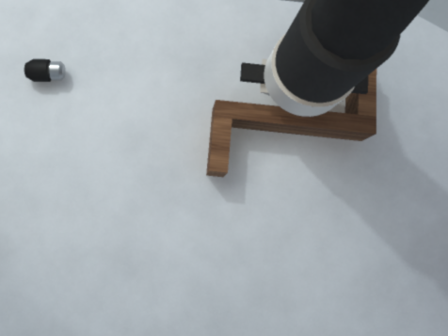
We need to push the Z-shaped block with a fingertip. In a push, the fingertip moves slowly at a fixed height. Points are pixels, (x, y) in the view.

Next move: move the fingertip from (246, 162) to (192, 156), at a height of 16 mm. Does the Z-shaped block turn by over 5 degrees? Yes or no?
Yes
